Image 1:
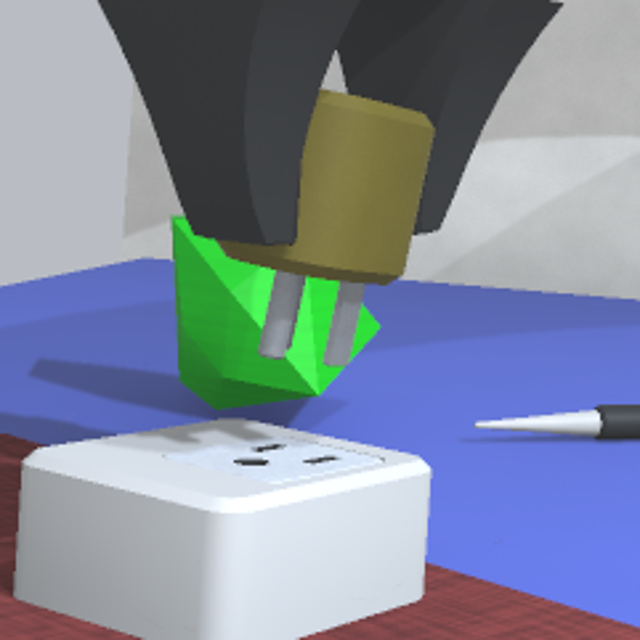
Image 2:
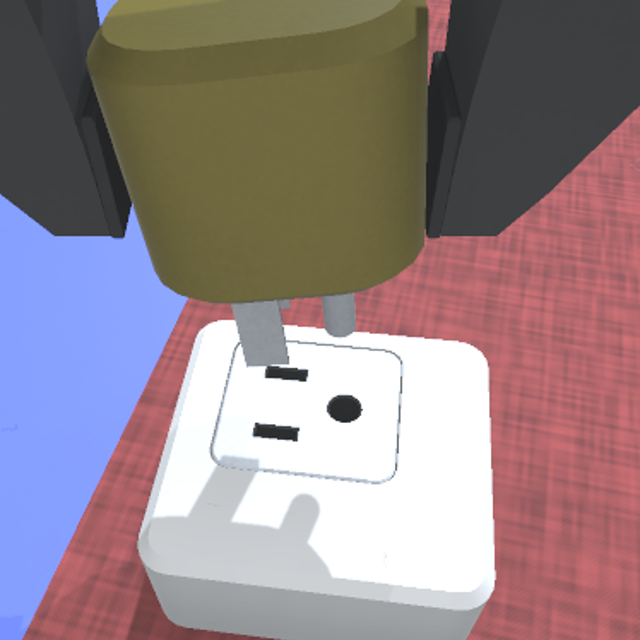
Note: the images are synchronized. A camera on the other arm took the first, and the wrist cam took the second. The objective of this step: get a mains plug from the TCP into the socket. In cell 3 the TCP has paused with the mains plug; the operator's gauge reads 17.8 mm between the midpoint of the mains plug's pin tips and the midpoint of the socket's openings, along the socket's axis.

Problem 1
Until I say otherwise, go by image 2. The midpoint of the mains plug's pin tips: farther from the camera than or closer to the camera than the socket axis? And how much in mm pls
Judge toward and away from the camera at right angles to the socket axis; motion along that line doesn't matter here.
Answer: farther, 1 mm
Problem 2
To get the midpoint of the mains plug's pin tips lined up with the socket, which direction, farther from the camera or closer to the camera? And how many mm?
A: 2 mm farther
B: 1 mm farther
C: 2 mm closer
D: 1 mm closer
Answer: D
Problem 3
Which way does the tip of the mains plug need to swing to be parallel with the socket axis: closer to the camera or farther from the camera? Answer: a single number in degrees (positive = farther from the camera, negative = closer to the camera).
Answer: 6
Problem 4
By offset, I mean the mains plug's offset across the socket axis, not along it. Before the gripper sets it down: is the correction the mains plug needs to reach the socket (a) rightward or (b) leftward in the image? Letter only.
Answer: a
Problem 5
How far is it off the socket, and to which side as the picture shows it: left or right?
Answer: 1 mm to the left
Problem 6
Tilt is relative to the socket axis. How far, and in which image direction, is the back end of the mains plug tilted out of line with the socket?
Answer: 6° to the left
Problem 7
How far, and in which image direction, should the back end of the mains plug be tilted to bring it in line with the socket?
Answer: 6° to the right
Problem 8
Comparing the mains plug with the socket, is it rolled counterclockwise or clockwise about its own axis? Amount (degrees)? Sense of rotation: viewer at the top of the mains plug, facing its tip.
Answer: counterclockwise, 7°
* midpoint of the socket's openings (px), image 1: (274, 457)
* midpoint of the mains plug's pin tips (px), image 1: (289, 357)
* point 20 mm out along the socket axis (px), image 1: (282, 345)
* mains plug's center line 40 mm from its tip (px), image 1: (337, 137)
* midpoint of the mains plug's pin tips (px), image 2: (302, 332)
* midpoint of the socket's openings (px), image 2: (310, 404)
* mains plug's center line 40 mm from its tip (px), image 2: (262, 70)
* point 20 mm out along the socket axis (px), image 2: (311, 326)
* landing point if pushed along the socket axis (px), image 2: (302, 401)
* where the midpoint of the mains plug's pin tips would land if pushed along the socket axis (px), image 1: (282, 457)
